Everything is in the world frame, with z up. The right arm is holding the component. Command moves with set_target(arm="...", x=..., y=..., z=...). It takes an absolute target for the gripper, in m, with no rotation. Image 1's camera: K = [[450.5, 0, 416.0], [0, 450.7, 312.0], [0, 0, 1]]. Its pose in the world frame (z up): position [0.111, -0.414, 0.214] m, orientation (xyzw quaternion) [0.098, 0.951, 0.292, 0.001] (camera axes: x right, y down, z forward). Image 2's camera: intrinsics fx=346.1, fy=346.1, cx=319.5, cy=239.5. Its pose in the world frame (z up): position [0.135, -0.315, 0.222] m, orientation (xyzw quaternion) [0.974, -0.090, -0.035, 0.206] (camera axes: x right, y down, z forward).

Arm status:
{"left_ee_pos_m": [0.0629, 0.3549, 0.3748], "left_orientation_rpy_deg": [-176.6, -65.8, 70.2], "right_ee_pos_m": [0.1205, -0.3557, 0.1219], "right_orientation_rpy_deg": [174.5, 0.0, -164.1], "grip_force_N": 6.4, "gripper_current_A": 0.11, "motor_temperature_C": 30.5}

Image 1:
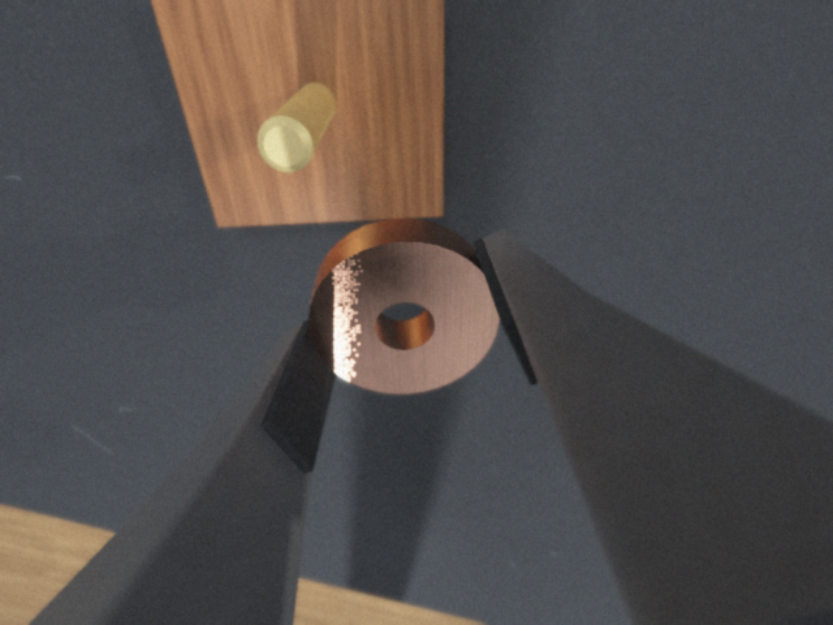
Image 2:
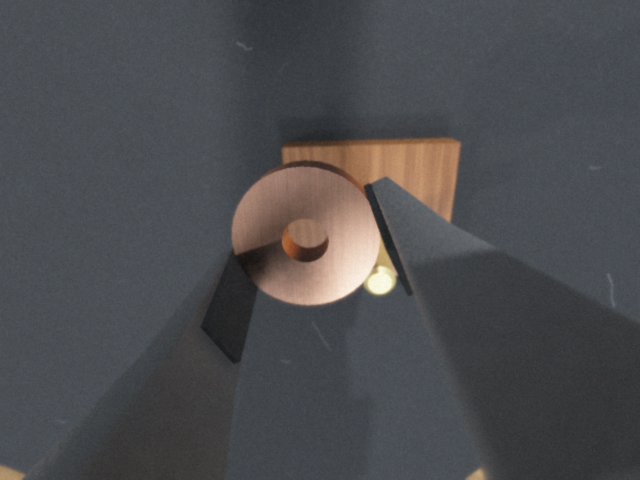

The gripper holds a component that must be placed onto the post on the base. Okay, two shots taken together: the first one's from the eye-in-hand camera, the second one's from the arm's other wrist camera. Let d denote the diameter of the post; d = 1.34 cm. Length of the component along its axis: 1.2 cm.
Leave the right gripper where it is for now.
set_target(arm="right", x=0.1205, y=-0.3557, z=0.1219)
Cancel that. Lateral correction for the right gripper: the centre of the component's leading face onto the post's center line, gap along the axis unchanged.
set_target(arm="right", x=0.1418, y=-0.3925, z=0.1219)
